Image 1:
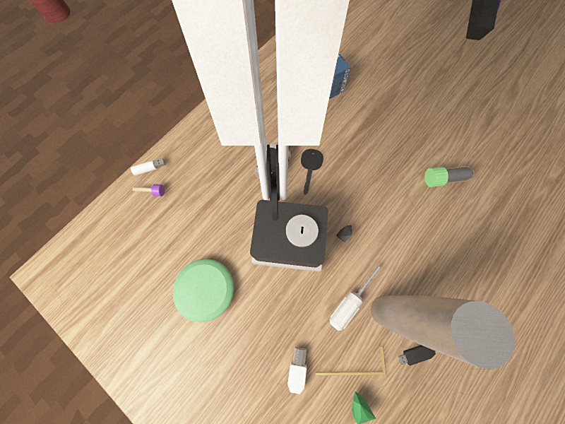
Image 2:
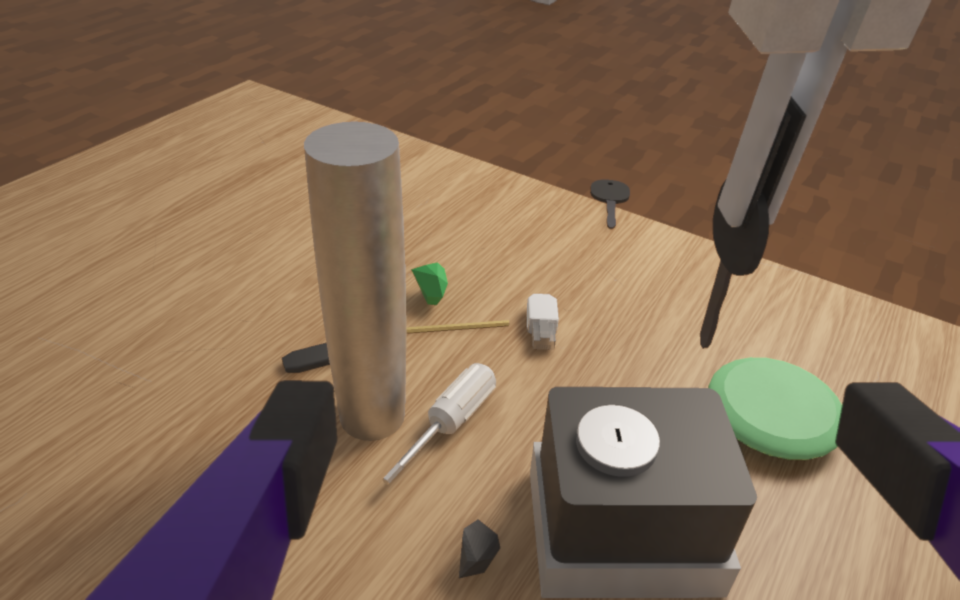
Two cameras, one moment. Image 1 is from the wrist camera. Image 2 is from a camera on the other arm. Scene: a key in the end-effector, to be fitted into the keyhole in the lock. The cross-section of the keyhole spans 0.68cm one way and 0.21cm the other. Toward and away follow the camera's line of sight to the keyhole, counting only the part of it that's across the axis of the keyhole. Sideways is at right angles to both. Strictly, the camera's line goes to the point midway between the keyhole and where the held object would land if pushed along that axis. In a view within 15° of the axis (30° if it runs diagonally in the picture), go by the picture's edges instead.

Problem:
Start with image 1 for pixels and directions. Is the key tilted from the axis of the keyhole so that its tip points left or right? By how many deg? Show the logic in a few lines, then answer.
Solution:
Tip at (277, 215)
50 mm back along its center line: (275, 194)
If it were straight, that would be at (274, 193)
The difference has a component of 0.5 px right
At about 1.7 px/mm, that's 0.5 / 1.7 = 0.3 mm
Its rear end leans asin(0.3 / 50) = 0° that way
So: 0°

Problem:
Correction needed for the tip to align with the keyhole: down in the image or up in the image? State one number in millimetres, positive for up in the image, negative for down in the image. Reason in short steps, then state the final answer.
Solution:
Tip at (277, 215), keyhole at (302, 230)
Gap along the axis ≈ 44.5 mm
Pushed straight in, it lands at (278, 228)
Its miss has a component of 2.1 px up in the image
Scale that way ≈ 1.05 px/mm
Offset = 2.1 / 1.05 = 2.0 mm
So: -2.0

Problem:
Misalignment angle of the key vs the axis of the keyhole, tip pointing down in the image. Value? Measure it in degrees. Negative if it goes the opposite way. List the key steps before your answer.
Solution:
Tip at (277, 215)
50 mm back along its center line: (275, 194)
If it were straight, that would be at (274, 193)
The difference has a component of 1.8 px down in the image
At about 1.61 px/mm, that's 1.8 / 1.61 = 1.1 mm
Its rear end leans asin(1.1 / 50) = 1° that way, so its tip points up in the image
So: -1

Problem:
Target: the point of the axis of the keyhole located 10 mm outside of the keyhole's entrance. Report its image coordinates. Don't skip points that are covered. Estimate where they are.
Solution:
(302, 227)

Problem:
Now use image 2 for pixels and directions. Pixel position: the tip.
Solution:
(704, 346)

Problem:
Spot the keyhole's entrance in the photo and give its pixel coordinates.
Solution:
(618, 435)

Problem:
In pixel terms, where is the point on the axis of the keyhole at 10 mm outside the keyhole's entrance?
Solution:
(622, 416)

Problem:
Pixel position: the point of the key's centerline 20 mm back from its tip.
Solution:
(717, 299)

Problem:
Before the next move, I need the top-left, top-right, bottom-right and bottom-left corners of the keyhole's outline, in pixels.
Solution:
(614, 428), (619, 428), (623, 442), (617, 442)

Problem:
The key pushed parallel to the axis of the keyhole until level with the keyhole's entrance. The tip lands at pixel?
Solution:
(676, 434)

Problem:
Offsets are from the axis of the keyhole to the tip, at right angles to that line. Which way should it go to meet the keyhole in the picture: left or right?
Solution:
Left

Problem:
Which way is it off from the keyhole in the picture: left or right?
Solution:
Right
